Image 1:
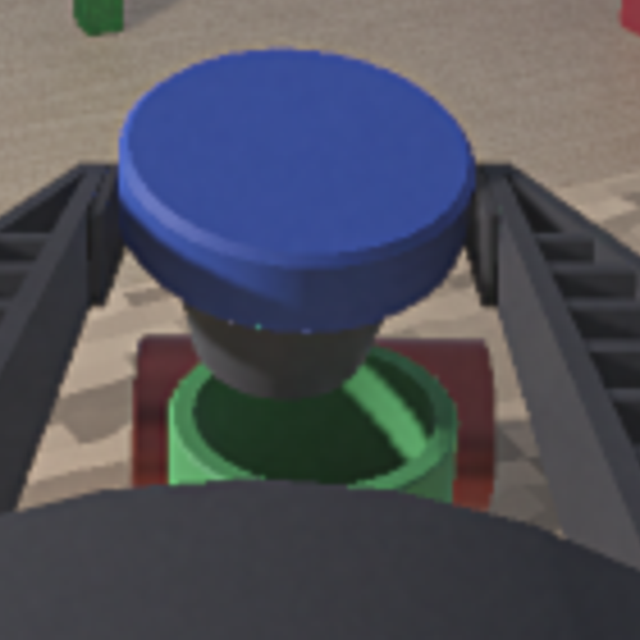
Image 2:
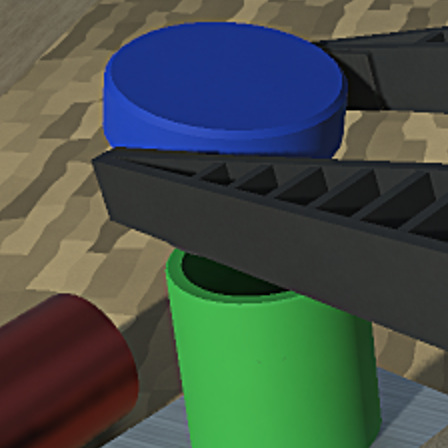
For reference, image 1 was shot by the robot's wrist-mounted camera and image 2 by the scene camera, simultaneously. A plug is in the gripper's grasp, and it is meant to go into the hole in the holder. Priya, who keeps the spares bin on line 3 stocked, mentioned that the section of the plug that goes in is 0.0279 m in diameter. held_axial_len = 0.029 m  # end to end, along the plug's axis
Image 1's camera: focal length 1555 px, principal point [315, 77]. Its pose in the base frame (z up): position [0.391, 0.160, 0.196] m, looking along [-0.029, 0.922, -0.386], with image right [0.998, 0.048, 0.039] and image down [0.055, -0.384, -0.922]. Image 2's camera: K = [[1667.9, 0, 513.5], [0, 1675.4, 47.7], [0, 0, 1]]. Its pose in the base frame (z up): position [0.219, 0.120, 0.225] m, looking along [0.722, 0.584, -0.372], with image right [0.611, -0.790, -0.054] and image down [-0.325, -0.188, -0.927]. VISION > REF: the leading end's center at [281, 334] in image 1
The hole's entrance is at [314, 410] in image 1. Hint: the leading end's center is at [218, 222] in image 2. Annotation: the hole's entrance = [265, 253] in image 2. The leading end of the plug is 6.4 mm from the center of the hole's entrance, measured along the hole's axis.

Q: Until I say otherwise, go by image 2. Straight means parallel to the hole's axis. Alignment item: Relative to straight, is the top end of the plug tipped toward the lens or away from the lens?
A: The top end is tipped 7° toward the lens.
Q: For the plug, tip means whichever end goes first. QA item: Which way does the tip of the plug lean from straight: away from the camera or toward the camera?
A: The tip leans 7° away from the camera.
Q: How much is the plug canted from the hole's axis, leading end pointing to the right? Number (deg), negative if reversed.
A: -10
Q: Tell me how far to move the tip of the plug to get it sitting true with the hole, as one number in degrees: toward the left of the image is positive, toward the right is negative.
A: -10°
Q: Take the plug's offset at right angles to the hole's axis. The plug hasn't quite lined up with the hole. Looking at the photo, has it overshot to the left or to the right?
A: It has overshot to the left.
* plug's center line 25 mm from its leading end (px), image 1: [296, 168]
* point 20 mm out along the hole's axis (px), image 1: [321, 260]
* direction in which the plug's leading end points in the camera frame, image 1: [-0.08, 0.82, 0.56]
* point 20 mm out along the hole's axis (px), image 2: [252, 147]
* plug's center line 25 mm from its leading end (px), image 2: [226, 92]
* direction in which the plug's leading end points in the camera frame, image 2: [-0.13, 0.89, 0.44]
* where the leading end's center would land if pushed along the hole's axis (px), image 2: [222, 255]
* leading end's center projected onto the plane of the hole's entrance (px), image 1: [279, 380]
